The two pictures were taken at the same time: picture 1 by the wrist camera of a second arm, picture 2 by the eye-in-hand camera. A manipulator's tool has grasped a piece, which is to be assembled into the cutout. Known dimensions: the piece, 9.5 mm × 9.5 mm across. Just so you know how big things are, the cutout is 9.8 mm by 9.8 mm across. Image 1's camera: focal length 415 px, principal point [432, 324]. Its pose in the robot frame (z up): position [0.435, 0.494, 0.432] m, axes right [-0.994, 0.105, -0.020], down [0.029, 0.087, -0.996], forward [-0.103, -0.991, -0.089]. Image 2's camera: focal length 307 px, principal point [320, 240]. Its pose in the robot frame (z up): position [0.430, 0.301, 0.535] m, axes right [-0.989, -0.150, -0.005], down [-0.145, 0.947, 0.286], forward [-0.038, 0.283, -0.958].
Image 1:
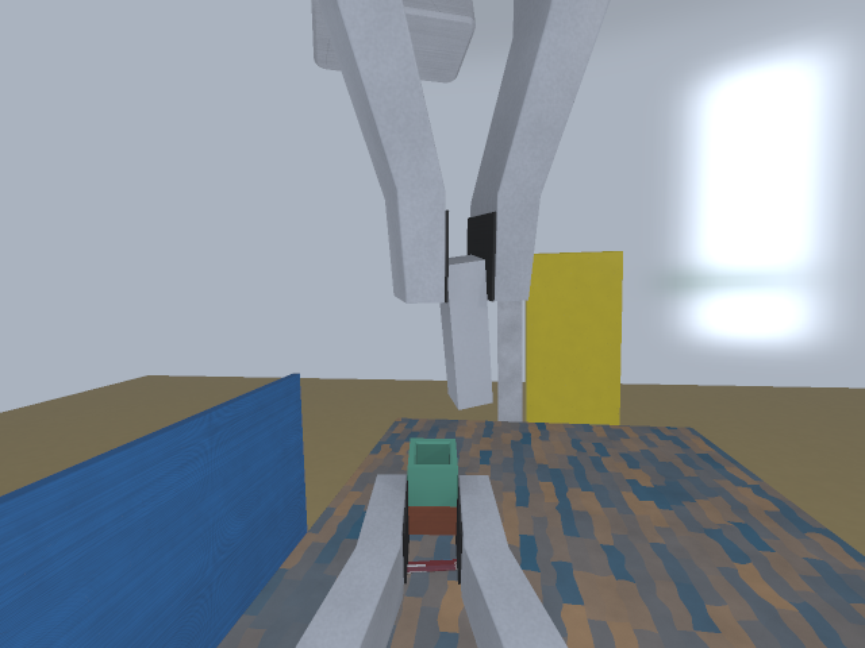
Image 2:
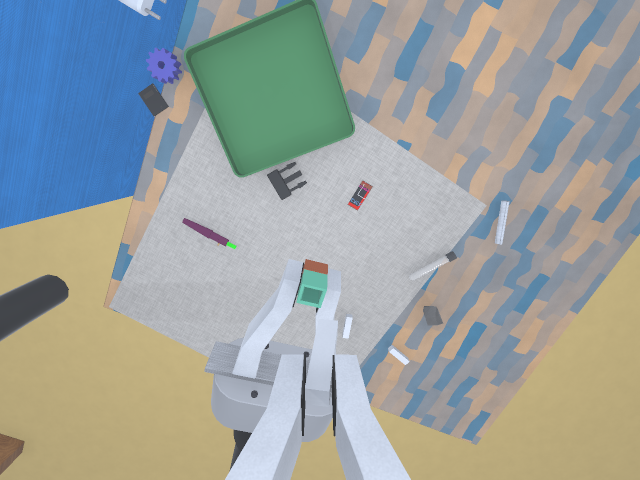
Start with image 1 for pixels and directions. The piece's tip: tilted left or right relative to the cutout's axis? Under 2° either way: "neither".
Right

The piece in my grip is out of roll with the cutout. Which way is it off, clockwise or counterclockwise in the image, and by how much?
Counterclockwise, by 14°.

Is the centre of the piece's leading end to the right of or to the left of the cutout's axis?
Right

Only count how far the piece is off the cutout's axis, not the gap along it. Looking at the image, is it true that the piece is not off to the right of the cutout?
No
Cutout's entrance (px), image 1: [432, 452]
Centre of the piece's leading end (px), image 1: [469, 398]
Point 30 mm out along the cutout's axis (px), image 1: [433, 357]
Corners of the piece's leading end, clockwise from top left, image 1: [448, 393], [480, 387], [492, 402], [458, 410]
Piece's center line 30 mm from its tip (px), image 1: [461, 291]
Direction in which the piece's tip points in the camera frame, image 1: [0.10, 0.94, 0.32]
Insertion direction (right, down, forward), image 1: [0.00, 0.95, 0.32]
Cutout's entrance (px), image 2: [311, 296]
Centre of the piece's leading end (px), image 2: [328, 326]
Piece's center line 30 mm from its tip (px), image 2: [319, 379]
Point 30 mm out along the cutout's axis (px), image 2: [307, 339]
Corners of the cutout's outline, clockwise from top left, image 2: [304, 287], [322, 291], [317, 304], [300, 300]
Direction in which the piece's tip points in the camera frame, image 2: [0.14, -0.47, 0.87]
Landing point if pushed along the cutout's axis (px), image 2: [328, 301]
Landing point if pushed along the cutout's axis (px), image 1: [467, 454]

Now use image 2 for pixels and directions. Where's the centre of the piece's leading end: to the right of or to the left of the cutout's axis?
Right

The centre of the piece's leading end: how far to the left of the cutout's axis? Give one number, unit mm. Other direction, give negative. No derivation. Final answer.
-10
